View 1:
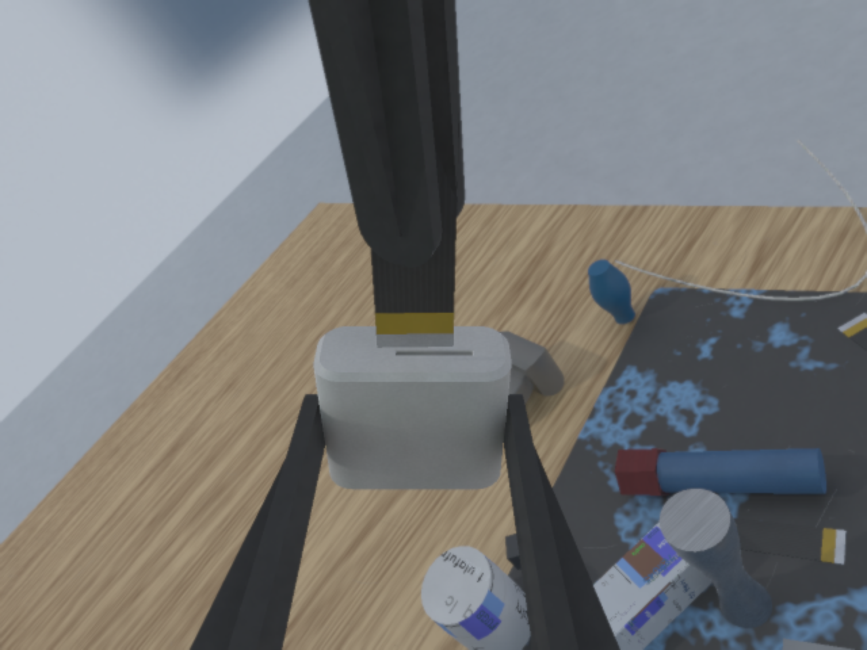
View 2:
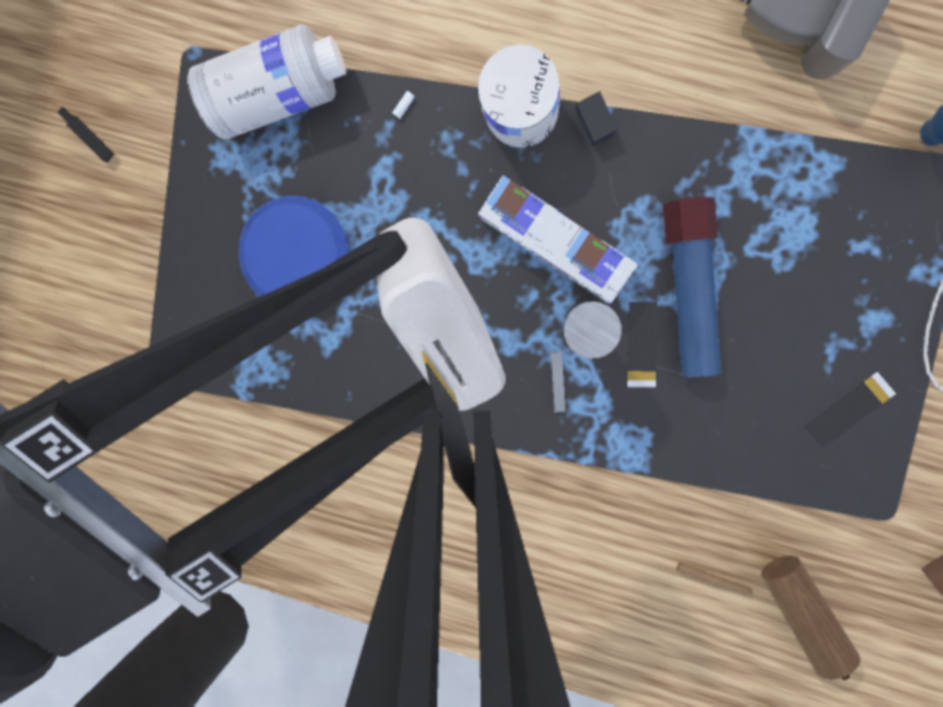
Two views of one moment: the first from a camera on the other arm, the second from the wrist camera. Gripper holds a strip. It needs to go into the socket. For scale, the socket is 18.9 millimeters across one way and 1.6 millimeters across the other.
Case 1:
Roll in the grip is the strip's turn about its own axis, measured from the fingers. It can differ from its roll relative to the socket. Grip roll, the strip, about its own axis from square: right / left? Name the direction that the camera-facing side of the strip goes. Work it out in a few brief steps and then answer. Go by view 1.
Across its tip, its midline runs from [377, 346] to [453, 345]
Square in the fingers, that would run from [381, 336] to [450, 356]
So it's rolled about 26° right
Answer: right
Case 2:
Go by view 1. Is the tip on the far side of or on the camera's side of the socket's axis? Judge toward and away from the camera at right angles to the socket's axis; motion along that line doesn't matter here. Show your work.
View 1: tip at [415, 346], socket at [434, 352]
View 2: tip at [436, 366], socket at [450, 364]
Let g be the gap along the axis, d the offset away from view 1's camera, and s the offset to the right in view 1
s ≈ -4.6 mm
In view 1 it looks 1.6 mm out along the axis: 0.76 g + 0.64 d + 0.01 s = 1.6
In view 2 it looks -3.8 mm across the axis (right is positive): 0.97 d + 0.26 s = -3.8
Solving: g = 4.4 mm, d = -2.7 mm
Answer: camera's side
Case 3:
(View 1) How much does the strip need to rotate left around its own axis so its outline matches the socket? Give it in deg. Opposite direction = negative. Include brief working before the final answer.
Across its tip, its midline runs from [377, 346] to [453, 345]
Matched to the socket, that would run from [377, 346] to [453, 346]
So it's rolled about 1° right
Answer: 1
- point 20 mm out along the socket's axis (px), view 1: [434, 285]
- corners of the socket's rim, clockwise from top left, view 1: [395, 350], [472, 350], [472, 354], [395, 354]
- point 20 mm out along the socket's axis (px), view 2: [462, 404]
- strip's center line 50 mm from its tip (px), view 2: [468, 485]
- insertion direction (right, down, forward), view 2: [-0.18, -0.54, 0.82]
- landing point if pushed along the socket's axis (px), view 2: [434, 358]
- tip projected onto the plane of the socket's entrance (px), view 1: [415, 360]
